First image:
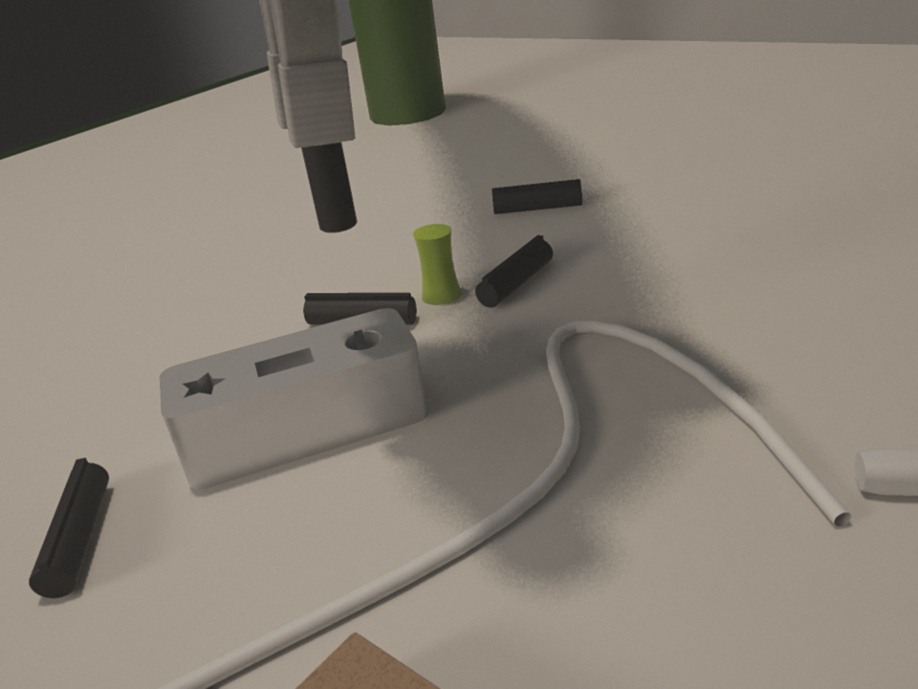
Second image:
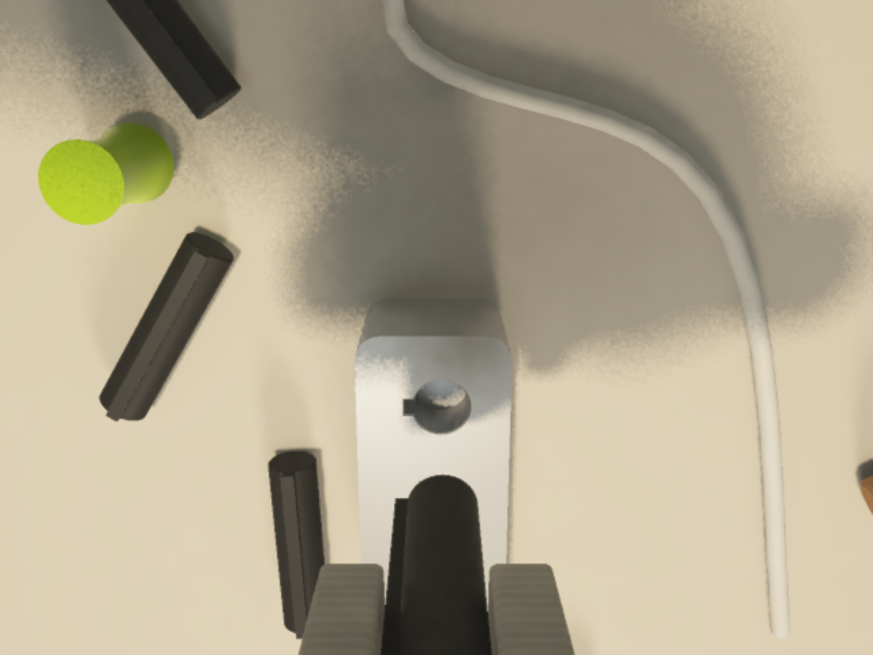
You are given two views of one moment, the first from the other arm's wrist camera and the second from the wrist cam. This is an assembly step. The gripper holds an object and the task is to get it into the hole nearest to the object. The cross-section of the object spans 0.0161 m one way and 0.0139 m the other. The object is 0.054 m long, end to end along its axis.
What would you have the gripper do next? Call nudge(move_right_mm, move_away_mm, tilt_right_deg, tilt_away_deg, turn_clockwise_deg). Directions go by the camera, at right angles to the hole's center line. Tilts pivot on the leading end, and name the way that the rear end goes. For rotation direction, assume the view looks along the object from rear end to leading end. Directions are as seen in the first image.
nudge(0.0, 0.0, 0, 0, 0)

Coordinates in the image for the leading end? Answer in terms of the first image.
[338, 225]

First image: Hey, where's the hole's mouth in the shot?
[363, 340]

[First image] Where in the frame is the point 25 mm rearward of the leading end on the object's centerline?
[324, 158]

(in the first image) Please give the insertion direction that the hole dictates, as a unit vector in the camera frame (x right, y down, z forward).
[0.12, 0.85, 0.52]

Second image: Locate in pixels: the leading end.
[442, 505]

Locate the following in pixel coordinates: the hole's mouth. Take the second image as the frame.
[441, 407]

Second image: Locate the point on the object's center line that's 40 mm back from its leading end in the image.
[444, 639]

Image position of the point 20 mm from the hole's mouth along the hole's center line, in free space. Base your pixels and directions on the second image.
[441, 442]

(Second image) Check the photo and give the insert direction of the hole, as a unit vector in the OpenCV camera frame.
[0.00, -0.30, 0.95]

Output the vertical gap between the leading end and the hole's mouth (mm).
49 mm

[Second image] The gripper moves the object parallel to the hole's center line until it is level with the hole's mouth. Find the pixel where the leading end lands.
[441, 407]

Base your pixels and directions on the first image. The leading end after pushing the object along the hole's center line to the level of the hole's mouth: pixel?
[363, 340]
